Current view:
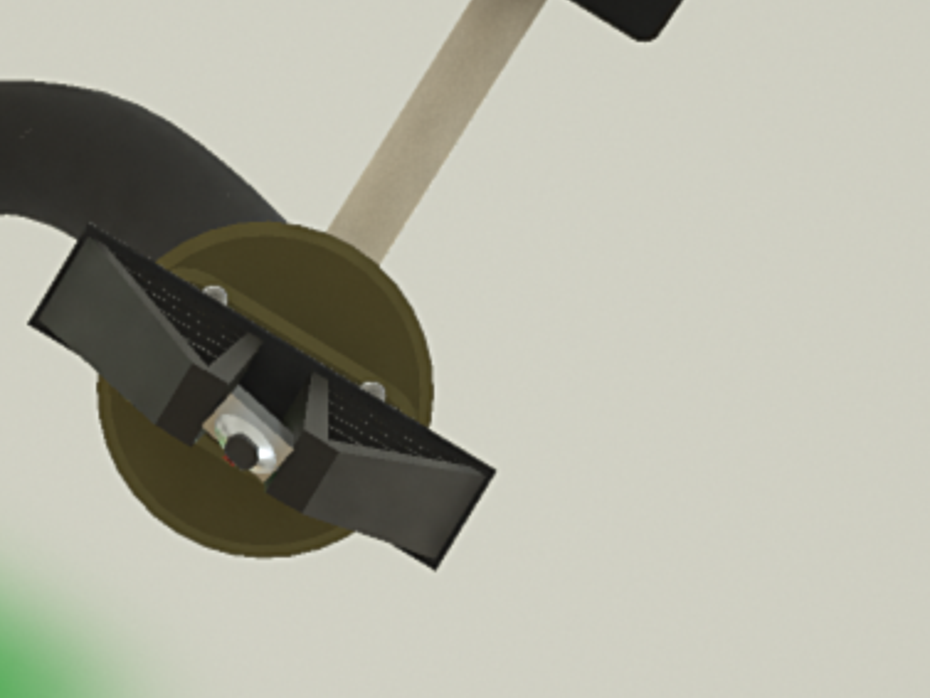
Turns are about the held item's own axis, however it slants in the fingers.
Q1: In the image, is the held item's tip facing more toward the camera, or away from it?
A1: Toward
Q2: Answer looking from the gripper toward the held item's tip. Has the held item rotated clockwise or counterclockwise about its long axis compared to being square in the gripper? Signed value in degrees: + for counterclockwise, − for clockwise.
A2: 11
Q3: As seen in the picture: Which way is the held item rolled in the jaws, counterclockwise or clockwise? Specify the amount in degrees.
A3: Clockwise, 11°
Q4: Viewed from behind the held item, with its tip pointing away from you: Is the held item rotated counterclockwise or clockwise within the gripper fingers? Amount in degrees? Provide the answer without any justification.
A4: Counterclockwise, 11°
